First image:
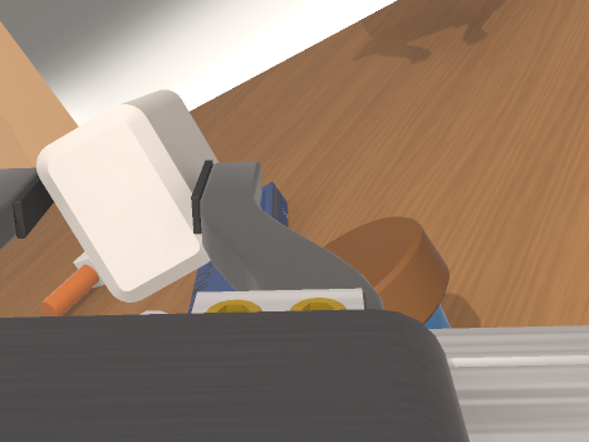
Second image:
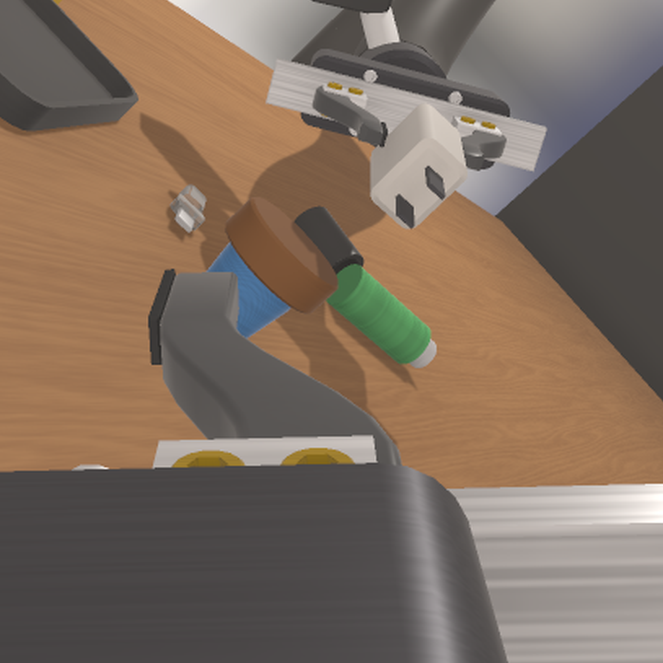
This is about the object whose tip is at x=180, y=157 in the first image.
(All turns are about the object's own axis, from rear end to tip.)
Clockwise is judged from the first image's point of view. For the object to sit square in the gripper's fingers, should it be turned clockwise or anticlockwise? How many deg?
28° clockwise
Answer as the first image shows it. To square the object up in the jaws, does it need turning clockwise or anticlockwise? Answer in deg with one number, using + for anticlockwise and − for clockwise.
-28
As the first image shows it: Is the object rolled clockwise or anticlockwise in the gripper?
Anticlockwise
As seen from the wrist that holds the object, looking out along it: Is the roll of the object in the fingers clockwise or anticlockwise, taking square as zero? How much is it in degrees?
28° anticlockwise
